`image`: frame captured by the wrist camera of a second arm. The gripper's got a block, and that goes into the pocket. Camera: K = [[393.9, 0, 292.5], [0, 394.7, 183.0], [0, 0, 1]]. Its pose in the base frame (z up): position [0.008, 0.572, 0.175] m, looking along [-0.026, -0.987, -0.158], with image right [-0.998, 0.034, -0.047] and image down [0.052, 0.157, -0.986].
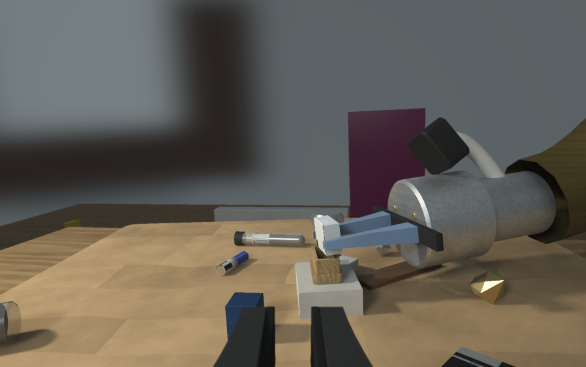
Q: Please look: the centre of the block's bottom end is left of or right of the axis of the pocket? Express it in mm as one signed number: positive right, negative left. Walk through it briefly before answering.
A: Lower end at (329, 249), pocket at (325, 251)
Gap along the axis ≈ 1.9 mm
Pushed straight in, it lands at (329, 252)
Its miss has a component of 4.3 px right
Scale that way ≈ 1.24 px/mm
Offset = 4.3 / 1.24 = 3.5 mm
Final answer: +3.5
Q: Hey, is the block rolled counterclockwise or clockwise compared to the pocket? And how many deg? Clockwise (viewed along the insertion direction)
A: Counterclockwise, 9°
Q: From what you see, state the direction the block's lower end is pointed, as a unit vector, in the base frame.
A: [-0.07, 0.01, -1.00]
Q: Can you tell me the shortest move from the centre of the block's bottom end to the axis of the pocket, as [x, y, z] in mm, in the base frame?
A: [3.3, -1.5, 0.0]
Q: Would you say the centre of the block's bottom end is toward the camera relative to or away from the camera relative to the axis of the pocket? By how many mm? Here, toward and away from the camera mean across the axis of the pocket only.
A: Hard to tell from this view: probably between 6.0 mm toward and 5.0 mm away. A closer look or another angle would help.
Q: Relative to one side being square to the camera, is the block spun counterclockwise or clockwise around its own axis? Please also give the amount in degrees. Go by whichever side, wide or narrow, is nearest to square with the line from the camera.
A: Counterclockwise, 14°
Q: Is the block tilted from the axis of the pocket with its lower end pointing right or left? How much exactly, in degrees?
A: Right, 4°
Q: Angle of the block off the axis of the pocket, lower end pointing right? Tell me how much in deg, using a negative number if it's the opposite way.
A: +4
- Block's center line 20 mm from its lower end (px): (326, 225)
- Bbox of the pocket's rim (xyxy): [314, 245, 336, 258]
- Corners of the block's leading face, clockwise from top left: (318, 246), (331, 244), (341, 253), (327, 256)
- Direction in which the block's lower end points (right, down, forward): [0.12, 0.98, 0.15]
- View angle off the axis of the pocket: 71°
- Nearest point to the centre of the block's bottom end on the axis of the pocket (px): (324, 249)
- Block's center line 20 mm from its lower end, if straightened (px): (328, 225)
